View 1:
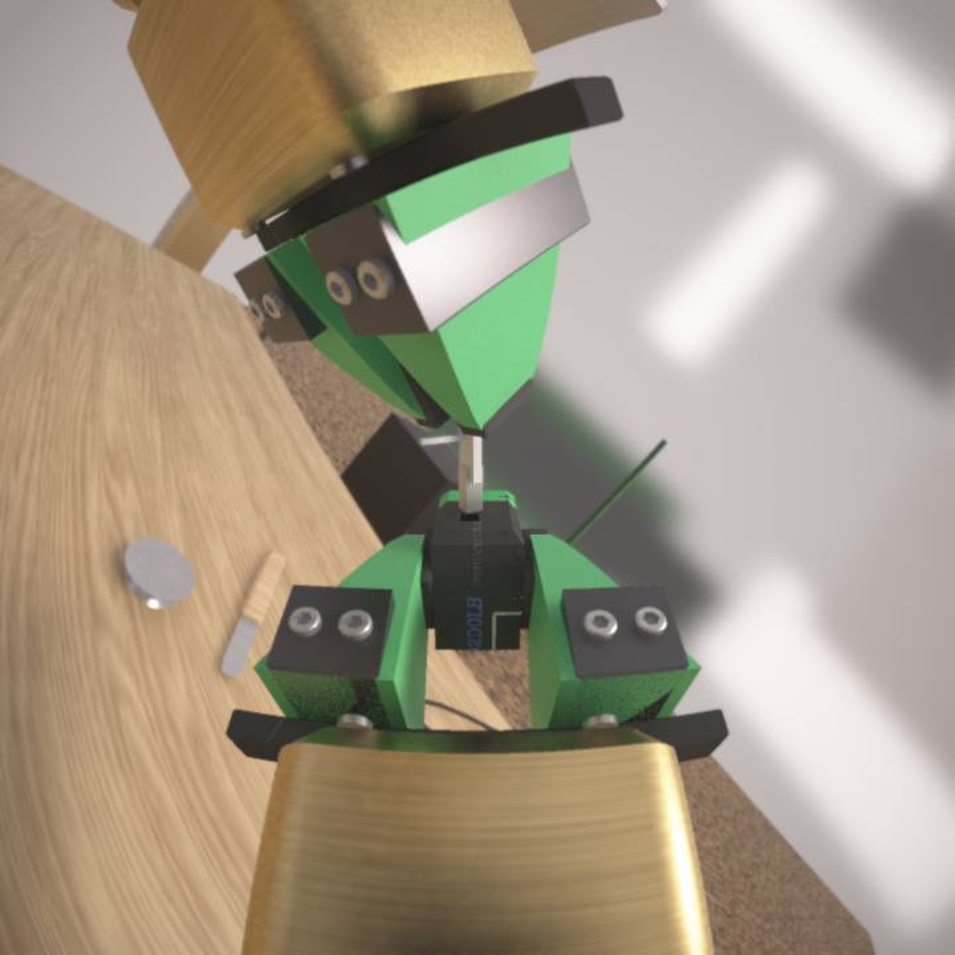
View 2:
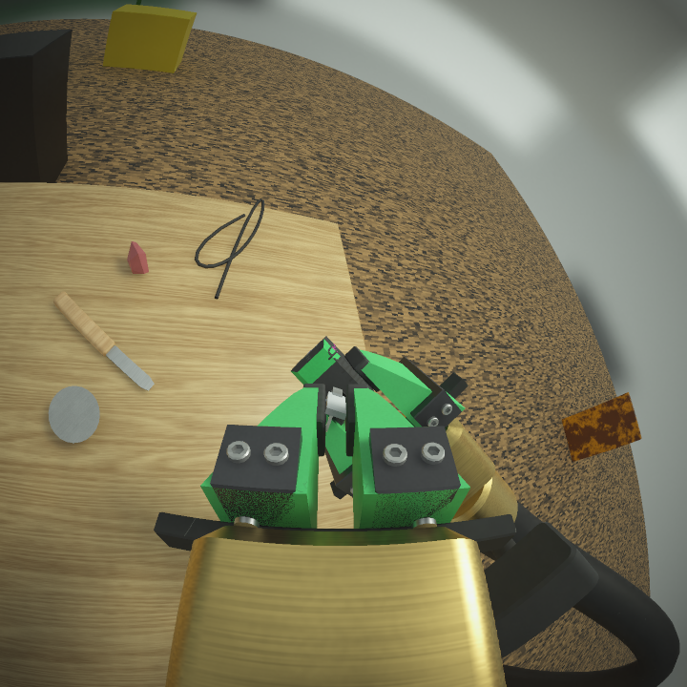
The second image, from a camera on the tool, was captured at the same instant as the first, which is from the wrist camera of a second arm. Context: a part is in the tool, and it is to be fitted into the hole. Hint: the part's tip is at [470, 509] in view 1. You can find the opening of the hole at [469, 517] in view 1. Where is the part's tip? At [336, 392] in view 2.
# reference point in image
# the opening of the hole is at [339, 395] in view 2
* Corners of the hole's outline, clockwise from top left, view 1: [460, 513], [479, 513], [479, 520], [459, 520]
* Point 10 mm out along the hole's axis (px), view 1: [469, 471]
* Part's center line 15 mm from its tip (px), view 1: [470, 440]
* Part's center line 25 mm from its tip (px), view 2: [335, 409]
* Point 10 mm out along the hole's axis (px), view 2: [339, 402]
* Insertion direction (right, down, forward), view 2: [-0.02, -0.07, 1.00]
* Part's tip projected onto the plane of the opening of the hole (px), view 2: [336, 392]
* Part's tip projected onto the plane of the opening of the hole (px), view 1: [470, 514]
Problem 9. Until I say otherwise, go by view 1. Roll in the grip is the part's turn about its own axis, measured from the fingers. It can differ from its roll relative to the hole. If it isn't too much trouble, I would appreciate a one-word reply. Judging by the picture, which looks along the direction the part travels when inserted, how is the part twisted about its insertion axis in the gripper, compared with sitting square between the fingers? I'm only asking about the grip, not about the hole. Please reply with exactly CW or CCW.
CW
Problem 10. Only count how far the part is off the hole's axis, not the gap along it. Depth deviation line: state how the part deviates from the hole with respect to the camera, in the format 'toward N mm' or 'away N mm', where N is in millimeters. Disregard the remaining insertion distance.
away 1.9 mm
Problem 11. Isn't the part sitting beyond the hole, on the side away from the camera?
Yes
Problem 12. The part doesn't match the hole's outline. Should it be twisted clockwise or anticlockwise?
clockwise
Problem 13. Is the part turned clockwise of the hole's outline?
No.
